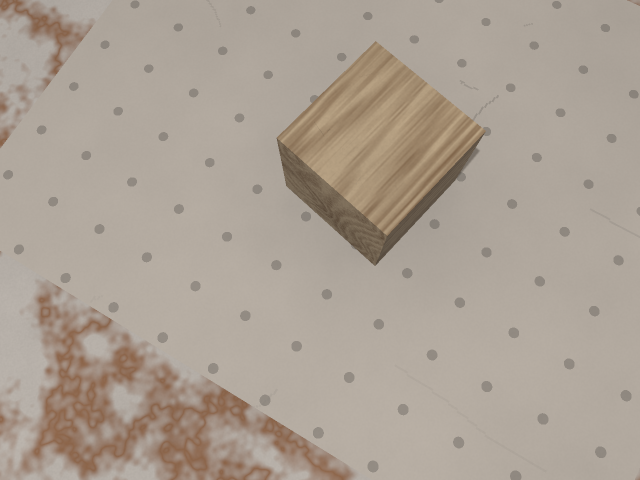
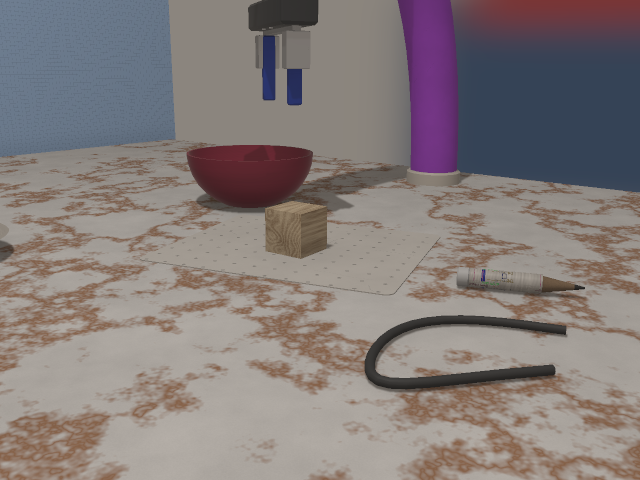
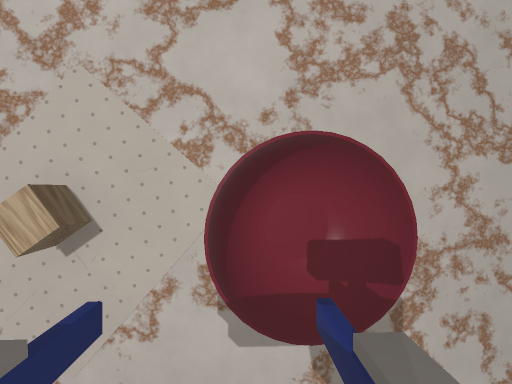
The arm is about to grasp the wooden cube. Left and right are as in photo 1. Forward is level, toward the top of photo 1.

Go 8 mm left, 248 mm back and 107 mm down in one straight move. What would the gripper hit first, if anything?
The wooden cube
